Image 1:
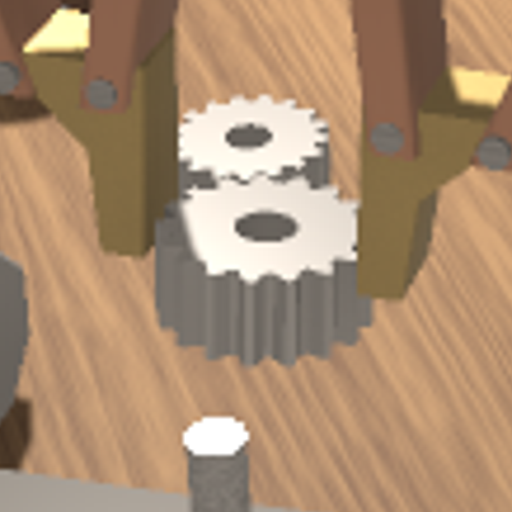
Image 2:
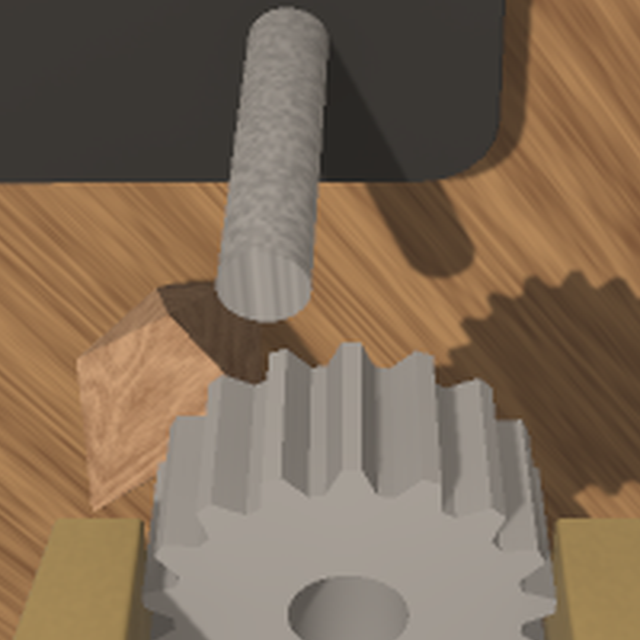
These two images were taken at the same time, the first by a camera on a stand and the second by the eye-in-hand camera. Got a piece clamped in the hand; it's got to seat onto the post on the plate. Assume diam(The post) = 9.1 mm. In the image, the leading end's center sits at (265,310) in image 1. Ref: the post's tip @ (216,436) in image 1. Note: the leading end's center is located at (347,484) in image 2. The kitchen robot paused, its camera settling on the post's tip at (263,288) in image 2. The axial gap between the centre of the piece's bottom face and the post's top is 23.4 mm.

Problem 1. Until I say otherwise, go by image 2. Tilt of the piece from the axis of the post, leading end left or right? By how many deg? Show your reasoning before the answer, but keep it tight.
Leading end at (347,484)
10 mm back along its center line: (348,578)
If it were straight, that would be at (344,585)
The difference has a component of 3.4 px right
At about 12.65 px/mm, that's 3.4 / 12.65 = 0.3 mm
Its tail end leans asin(0.3 / 10) = 2° that way, so its leading end points left
=> Left, 2 degrees

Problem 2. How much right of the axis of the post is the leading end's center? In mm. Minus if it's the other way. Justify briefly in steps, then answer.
Leading end at (347,484), post at (263,288)
Gap along the axis ≈ 23.4 mm
Pushed straight on, it lands at (355,287)
Its miss has a component of 91.7 px right
Scale that way ≈ 10.49 px/mm
Offset = 91.7 / 10.49 = 8.7 mm
=> 8.7

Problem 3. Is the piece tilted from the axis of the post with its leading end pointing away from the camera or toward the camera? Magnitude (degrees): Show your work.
If it were straight, the piece would be seen about 52° from end-on
It's seen about 47° from end-on
Its tail end leans 52 - 47 = 5° toward the camera, so its leading end points away from the camera
=> Away, 5 degrees
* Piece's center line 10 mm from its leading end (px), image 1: (265,249)
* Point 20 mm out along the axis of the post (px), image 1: (208,324)
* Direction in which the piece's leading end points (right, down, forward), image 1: [-0.02, 0.93, 0.38]
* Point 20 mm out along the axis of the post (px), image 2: (247,452)
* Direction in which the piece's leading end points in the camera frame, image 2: [0.01, -0.59, 0.81]
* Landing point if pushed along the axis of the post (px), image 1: (272,443)
